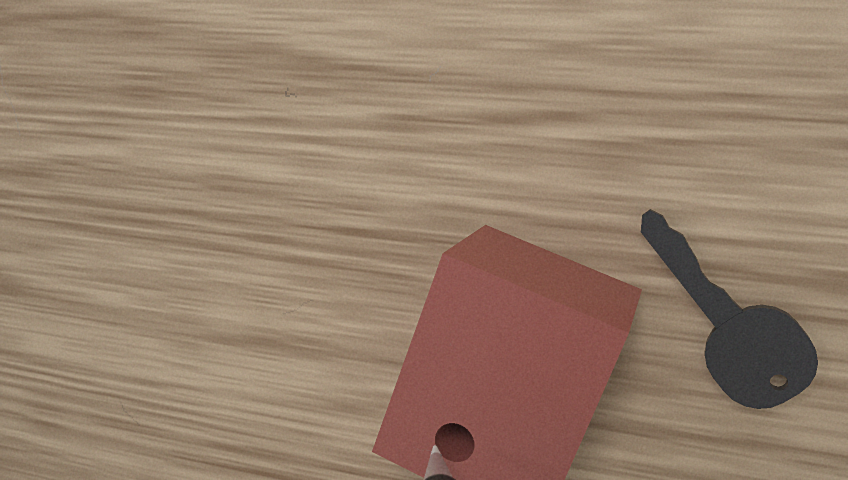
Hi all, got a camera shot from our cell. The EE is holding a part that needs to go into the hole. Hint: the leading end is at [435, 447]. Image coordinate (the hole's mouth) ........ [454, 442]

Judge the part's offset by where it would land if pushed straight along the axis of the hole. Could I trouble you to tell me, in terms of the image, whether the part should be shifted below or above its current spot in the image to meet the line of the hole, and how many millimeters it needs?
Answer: Below, 3 mm
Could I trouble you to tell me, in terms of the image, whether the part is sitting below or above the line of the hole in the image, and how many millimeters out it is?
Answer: Above, 3 mm
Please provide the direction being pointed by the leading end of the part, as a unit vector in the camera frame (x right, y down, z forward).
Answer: [-0.03, -0.21, 0.98]
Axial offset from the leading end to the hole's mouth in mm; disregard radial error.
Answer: 10 mm
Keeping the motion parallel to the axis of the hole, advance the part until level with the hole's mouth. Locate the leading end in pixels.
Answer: [448, 428]
